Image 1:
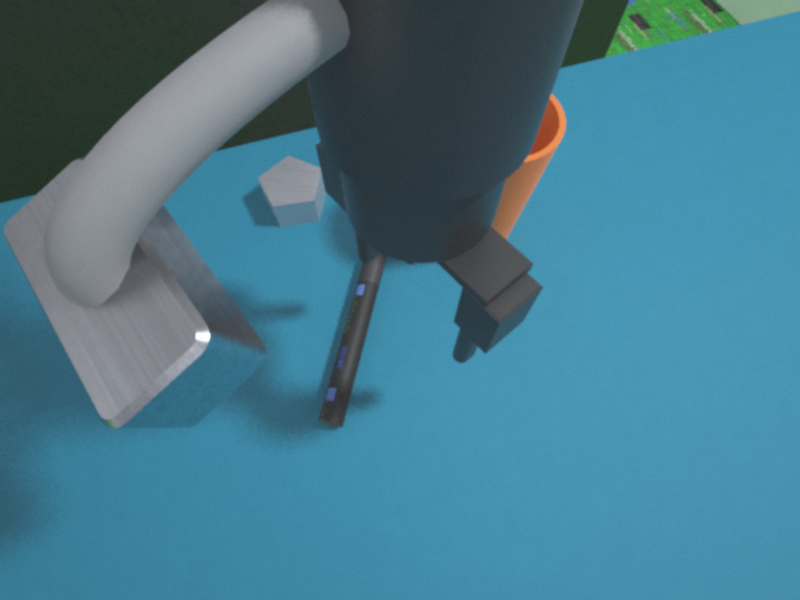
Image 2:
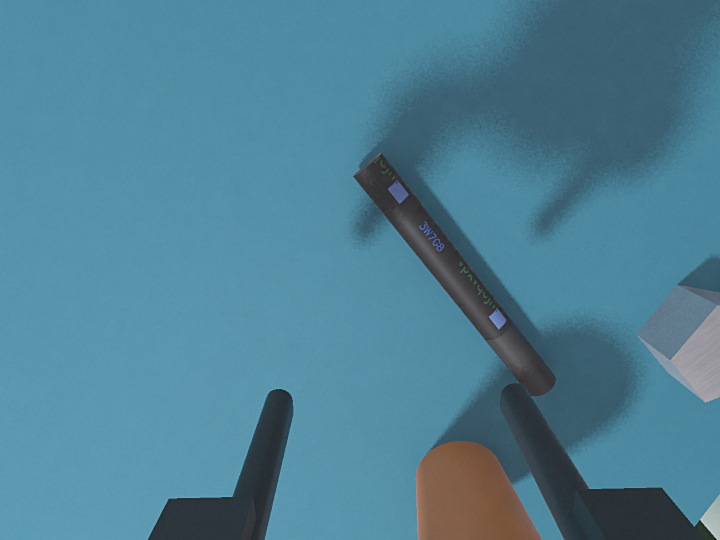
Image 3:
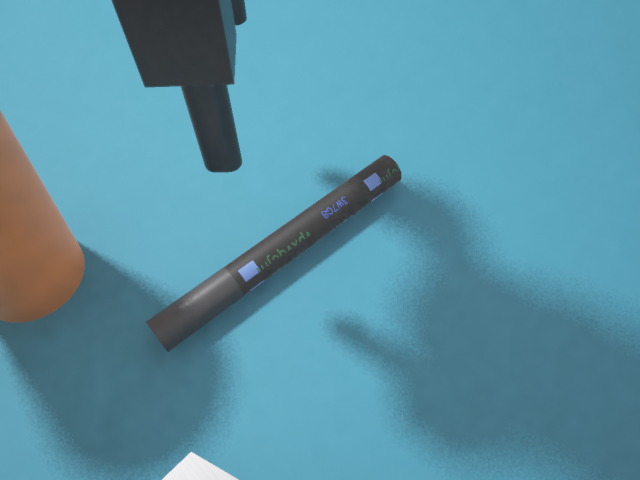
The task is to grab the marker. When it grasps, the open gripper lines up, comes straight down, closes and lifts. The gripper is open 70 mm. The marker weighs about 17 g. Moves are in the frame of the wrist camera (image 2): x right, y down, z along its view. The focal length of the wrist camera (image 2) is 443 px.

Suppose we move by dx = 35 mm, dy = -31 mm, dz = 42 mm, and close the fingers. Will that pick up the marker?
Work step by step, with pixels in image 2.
Open fingertips: [387, 302] and [548, 298]
Their height above the table: 25 mm
Way in: clear.
Between the pads: nothing. They close 9 mm short of it.
Answer: No.

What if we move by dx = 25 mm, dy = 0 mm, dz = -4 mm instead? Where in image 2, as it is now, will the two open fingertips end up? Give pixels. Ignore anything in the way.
[366, 407] and [579, 402]

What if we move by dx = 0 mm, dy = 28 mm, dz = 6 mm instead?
[296, 476] and [493, 472]
